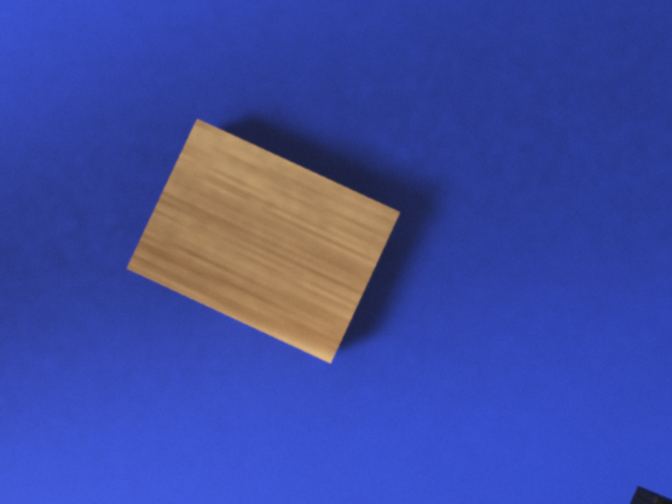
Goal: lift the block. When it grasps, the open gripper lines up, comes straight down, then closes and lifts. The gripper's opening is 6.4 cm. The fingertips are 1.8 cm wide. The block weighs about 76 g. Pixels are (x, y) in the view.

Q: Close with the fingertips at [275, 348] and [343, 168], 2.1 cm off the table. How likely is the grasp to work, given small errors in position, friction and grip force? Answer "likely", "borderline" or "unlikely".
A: likely
